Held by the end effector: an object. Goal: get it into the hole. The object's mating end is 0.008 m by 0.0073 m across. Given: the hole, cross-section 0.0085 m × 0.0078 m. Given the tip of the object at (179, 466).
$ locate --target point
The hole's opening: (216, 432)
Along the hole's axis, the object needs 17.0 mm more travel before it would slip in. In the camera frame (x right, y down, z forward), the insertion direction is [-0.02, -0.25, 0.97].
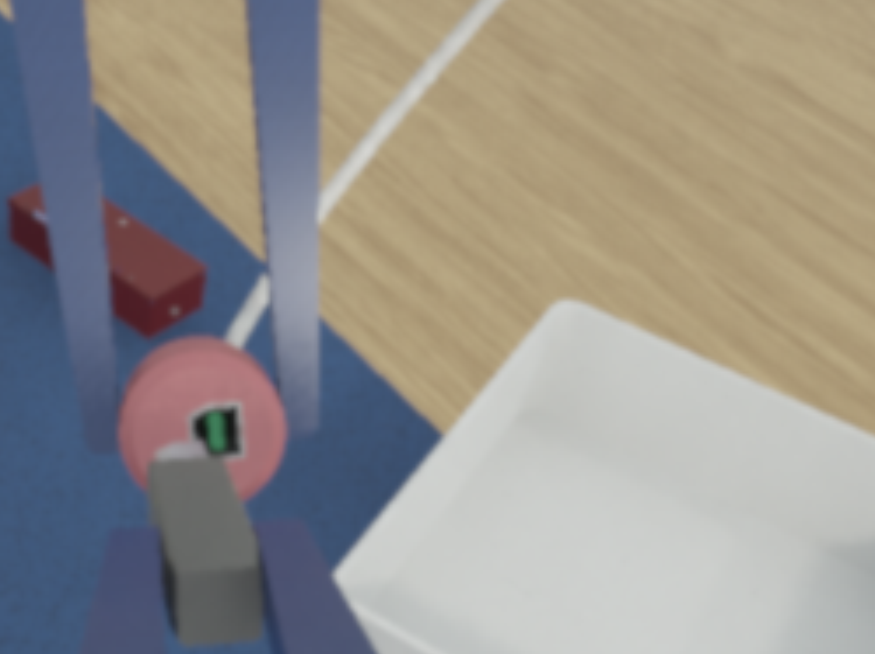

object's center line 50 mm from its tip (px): (217, 599)
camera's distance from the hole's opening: 21.8 cm
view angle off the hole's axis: 14°
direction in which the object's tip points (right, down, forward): [-0.09, -0.31, 0.95]
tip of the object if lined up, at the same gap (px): (222, 457)
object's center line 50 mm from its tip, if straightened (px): (190, 575)
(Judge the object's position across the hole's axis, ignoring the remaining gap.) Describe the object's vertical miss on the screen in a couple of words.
Too far down
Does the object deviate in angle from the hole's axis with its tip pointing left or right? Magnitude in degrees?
left, 4°
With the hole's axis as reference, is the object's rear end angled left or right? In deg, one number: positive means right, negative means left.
4
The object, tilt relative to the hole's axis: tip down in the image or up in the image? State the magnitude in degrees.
up, 4°
